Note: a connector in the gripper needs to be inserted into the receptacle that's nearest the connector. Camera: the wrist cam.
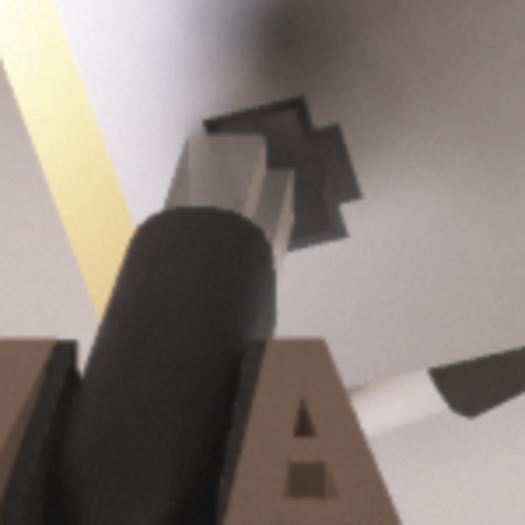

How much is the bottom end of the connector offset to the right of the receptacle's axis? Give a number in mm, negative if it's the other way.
-3.8
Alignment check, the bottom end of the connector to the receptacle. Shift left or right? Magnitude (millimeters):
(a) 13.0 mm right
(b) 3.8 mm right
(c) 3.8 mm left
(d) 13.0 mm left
b
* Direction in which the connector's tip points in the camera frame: [0.05, -0.42, 0.91]
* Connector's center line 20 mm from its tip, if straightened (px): x=206, y=305
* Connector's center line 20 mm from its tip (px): x=194, y=315
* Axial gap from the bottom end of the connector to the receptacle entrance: 0.6 mm
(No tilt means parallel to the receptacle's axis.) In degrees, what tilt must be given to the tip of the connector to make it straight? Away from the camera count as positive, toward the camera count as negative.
+3.2°
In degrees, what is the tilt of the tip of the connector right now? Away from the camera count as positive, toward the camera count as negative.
-3.2°
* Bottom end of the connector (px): x=229, y=192
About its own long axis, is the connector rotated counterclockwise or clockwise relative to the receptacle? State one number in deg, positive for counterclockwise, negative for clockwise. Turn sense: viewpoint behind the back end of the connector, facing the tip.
-15.0
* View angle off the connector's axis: 30.1°
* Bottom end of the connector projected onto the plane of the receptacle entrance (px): x=230, y=189
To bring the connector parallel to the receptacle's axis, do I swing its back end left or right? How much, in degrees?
2.2° right
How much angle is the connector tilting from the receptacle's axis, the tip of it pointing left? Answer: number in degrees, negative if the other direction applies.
-2.2
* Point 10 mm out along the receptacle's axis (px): x=267, y=232
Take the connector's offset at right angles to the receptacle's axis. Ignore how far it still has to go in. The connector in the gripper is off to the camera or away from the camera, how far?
Away from the camera, 1.8 mm.
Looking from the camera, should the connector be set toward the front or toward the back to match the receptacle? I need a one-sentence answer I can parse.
It should be set toward the front.
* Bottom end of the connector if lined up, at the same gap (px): x=275, y=182
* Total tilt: 3.9°
